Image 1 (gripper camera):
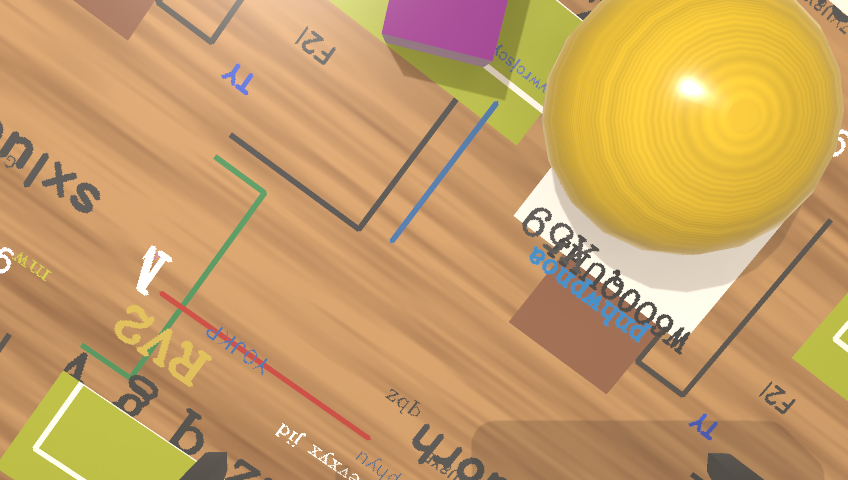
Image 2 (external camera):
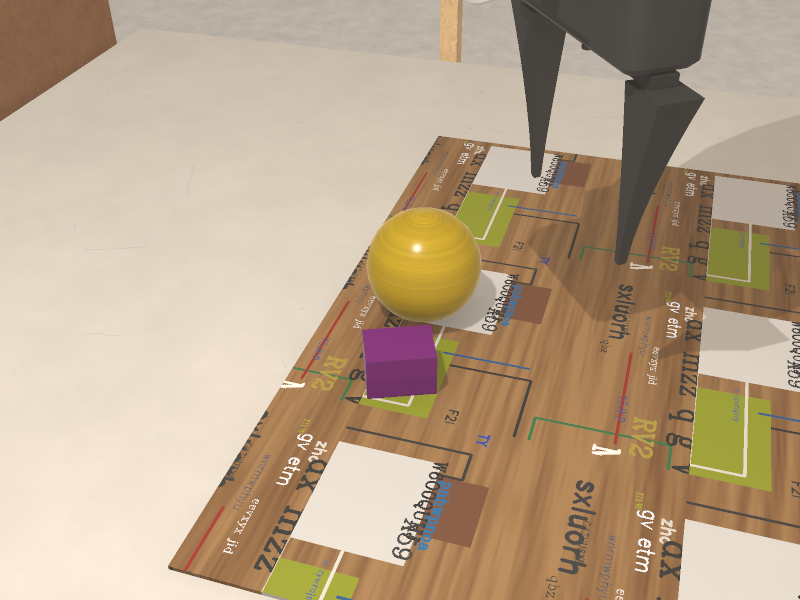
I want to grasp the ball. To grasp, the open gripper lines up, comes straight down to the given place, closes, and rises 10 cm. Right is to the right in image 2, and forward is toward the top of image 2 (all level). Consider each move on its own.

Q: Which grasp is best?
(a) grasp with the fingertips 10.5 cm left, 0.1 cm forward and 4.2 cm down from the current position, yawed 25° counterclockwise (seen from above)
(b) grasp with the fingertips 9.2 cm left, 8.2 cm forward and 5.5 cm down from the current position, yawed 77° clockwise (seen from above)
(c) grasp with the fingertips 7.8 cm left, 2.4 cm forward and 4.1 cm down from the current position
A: (c)

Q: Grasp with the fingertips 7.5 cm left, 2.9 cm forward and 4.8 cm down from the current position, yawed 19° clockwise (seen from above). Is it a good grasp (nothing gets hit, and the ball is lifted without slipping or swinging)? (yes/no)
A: yes

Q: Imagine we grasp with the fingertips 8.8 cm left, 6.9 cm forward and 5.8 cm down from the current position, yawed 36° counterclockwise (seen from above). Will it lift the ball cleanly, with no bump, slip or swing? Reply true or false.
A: false
